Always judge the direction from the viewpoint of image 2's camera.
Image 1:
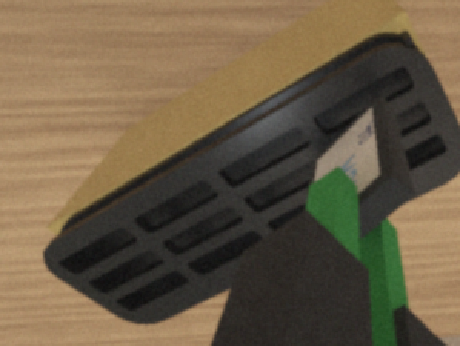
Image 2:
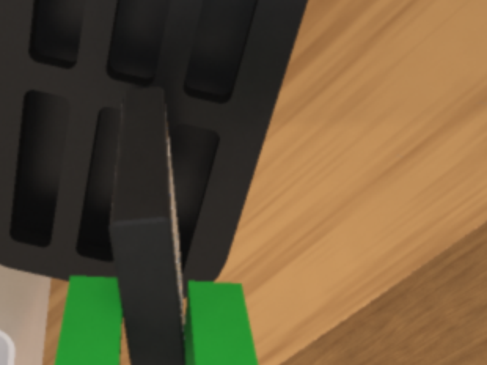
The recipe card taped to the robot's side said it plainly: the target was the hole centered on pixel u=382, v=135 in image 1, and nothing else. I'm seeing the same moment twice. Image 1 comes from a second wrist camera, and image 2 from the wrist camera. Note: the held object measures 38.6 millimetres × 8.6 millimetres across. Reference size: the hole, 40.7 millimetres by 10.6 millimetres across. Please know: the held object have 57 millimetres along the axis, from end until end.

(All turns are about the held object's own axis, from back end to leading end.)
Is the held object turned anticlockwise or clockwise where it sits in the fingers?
anticlockwise
